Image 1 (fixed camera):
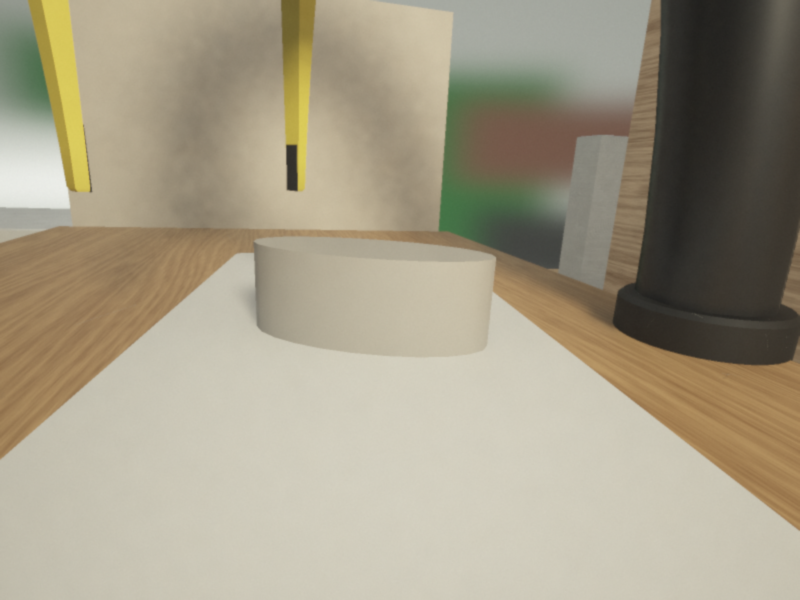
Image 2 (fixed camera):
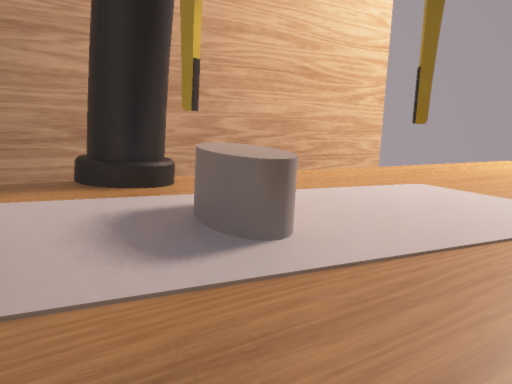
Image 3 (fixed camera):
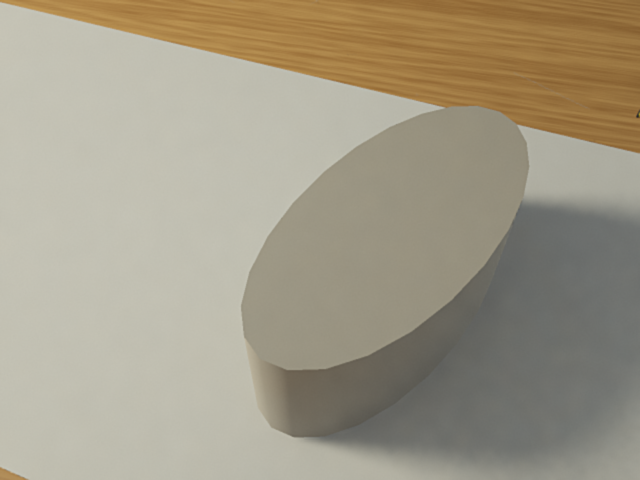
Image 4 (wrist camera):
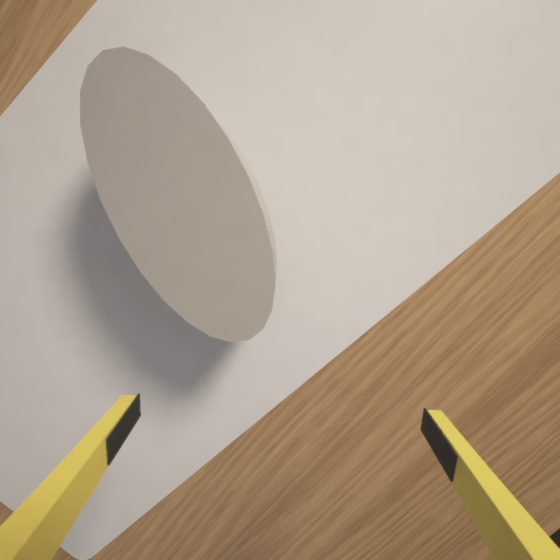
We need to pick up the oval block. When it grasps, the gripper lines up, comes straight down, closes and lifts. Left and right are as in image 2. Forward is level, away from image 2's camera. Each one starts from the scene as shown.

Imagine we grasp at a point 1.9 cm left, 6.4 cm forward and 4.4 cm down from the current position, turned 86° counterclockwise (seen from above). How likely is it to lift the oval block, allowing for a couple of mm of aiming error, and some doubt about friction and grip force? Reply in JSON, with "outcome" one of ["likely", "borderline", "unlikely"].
{"outcome": "borderline"}

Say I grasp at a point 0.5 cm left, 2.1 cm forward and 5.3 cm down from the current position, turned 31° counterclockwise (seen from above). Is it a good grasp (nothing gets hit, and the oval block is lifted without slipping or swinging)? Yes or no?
No

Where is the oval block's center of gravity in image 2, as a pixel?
[242, 184]

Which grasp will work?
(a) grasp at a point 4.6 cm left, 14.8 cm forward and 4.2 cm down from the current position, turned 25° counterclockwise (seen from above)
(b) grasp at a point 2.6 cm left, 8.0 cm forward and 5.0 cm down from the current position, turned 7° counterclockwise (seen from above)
(b)

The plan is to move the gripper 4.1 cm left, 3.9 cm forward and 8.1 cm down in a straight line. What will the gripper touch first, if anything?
The table

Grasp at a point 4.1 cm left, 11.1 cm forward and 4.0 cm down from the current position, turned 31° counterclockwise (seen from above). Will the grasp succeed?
Yes.

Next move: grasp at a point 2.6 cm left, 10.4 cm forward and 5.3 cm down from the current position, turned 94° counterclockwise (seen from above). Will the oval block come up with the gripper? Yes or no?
No

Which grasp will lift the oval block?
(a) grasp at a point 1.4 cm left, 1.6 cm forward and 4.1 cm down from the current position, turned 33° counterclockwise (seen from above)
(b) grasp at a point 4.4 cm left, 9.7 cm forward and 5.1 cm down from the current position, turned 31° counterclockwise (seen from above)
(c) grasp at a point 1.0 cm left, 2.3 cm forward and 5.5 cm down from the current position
(b)

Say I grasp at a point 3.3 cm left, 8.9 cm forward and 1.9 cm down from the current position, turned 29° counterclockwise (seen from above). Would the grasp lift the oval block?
No.

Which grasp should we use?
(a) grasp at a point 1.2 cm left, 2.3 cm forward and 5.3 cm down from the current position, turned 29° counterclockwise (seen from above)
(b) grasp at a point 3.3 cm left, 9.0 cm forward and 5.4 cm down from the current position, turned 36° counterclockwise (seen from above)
(b)
